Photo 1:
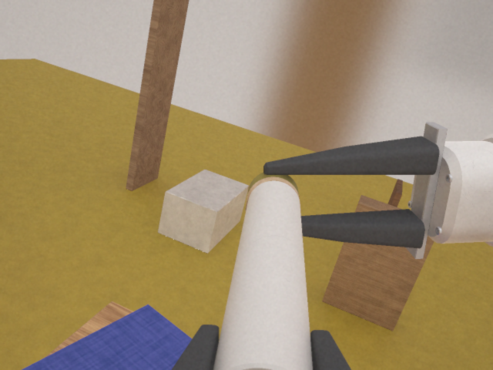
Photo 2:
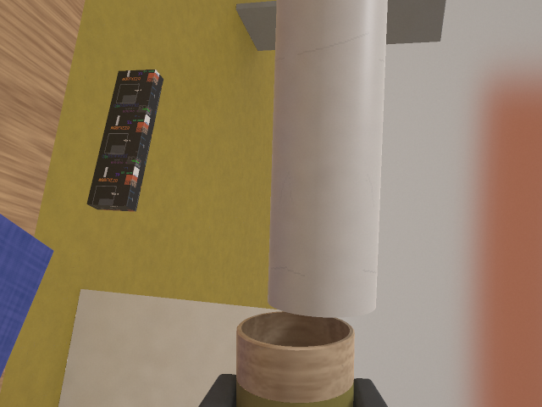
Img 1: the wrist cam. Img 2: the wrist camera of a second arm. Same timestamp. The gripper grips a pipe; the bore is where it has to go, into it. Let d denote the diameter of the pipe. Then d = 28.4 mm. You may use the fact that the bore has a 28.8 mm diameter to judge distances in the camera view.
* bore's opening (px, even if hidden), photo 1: (272, 210)
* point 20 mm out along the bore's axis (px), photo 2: (296, 253)
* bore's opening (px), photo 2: (295, 327)
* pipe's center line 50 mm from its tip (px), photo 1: (270, 250)
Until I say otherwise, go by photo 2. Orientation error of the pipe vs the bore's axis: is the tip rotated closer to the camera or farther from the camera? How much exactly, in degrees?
closer, 1°
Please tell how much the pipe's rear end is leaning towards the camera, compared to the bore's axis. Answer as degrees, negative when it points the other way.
-1
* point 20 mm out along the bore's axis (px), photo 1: (272, 227)
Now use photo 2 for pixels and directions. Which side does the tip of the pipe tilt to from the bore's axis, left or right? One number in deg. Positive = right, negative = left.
-1
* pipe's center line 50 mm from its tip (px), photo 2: (327, 112)
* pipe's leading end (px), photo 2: (321, 302)
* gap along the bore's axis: 6.9 mm
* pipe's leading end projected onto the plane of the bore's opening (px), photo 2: (320, 328)
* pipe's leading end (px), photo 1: (273, 205)
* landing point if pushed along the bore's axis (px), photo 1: (273, 200)
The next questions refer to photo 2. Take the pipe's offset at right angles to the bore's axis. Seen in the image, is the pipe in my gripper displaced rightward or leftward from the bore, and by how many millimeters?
Rightward, 6.8 mm
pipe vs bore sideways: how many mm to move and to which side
6.8 mm, left
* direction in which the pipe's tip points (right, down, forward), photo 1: [0.08, -0.35, 0.93]
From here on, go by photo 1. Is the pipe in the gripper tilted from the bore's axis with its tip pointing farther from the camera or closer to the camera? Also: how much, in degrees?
farther, 1°
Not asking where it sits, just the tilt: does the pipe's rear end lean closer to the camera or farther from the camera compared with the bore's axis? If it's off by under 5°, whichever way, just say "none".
none
